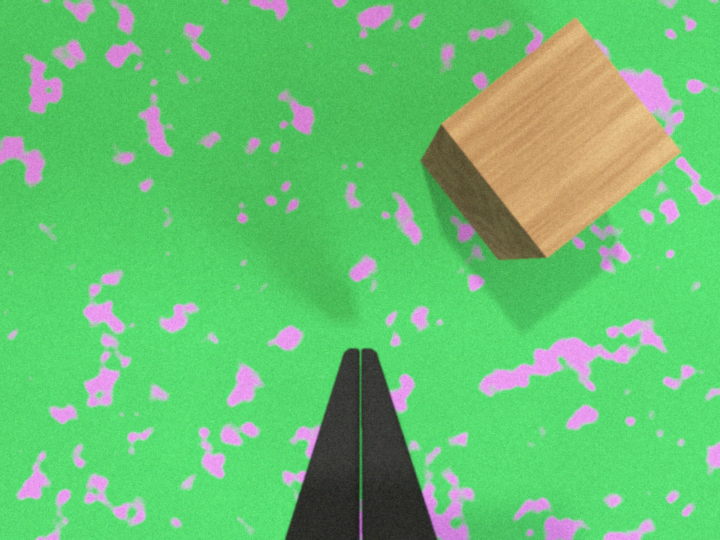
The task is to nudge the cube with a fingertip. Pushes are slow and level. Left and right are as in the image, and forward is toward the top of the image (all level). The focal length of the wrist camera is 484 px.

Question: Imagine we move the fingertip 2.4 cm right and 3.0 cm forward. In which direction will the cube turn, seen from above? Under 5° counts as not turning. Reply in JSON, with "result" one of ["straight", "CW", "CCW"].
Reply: {"result": "straight"}

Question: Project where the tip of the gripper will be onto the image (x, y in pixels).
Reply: [494, 187]

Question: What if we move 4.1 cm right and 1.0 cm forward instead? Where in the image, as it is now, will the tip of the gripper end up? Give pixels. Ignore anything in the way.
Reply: [588, 301]

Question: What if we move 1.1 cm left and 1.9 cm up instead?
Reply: [282, 380]

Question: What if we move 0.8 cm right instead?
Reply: [402, 355]

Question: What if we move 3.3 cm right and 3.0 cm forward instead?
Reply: [544, 191]

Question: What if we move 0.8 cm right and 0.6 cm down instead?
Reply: [399, 351]

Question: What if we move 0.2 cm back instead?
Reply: [360, 366]
